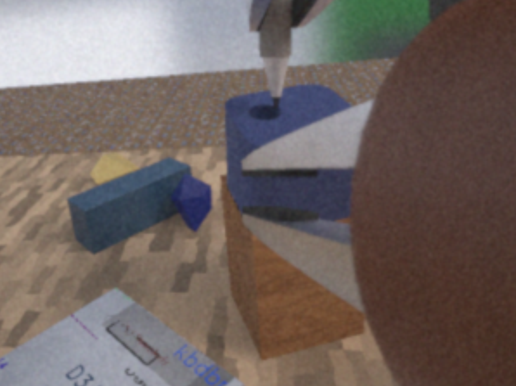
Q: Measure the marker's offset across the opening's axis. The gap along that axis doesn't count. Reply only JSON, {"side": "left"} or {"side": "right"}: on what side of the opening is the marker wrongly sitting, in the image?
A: {"side": "right"}

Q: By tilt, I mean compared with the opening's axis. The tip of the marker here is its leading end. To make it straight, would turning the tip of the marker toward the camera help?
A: No

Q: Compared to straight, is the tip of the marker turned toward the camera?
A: Yes

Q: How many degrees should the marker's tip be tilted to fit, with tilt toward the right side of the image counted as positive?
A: -2°

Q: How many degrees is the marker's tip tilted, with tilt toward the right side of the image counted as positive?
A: 2°
